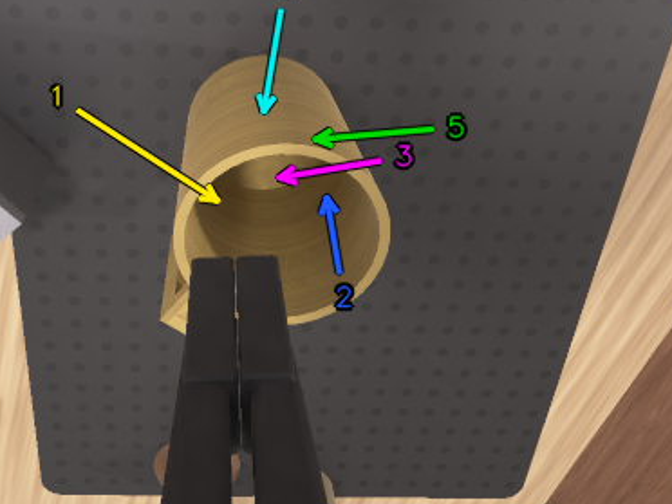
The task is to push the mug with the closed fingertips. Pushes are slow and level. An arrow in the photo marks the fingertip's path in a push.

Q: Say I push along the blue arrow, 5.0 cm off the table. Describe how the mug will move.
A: It slides, and turns counterclockwise by about 30° (seen from above).
